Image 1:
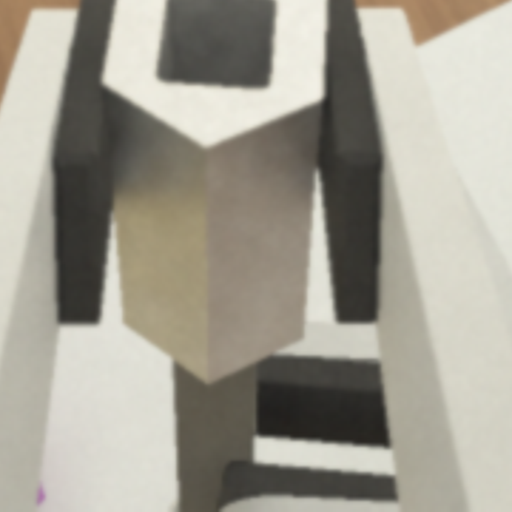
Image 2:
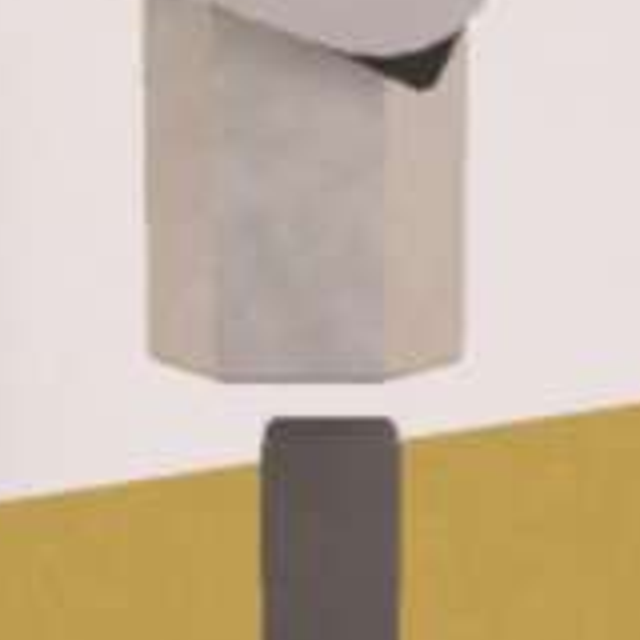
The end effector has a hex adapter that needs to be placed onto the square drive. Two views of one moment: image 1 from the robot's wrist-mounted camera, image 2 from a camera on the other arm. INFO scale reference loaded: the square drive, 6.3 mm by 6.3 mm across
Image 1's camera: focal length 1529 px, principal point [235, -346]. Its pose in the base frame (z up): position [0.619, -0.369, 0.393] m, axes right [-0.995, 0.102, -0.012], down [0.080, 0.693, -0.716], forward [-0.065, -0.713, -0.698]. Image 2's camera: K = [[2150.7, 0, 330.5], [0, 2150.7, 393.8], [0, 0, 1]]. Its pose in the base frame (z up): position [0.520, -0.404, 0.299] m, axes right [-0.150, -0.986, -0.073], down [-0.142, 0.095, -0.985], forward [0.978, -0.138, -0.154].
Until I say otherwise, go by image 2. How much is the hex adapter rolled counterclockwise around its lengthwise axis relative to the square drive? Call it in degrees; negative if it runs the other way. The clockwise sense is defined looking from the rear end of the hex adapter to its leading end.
-2

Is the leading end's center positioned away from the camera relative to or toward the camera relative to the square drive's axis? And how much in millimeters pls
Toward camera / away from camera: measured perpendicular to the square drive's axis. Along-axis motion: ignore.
0.1 mm toward

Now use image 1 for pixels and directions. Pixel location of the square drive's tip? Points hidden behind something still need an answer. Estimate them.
[216, 288]

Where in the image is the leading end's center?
[217, 283]

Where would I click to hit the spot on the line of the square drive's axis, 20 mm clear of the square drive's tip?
[216, 134]

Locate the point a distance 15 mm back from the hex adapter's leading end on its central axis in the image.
[217, 167]

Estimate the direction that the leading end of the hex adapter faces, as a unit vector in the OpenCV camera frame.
[-0.01, 0.76, 0.64]

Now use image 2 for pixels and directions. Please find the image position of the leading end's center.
[305, 361]

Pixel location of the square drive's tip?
[331, 426]

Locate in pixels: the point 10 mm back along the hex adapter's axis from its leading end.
[305, 141]

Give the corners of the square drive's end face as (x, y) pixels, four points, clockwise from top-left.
[274, 415], [388, 415], [391, 437], [270, 437]

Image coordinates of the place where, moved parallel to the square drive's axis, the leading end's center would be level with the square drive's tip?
[305, 426]

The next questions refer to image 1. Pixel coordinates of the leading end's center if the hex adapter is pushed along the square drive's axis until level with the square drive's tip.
[217, 304]
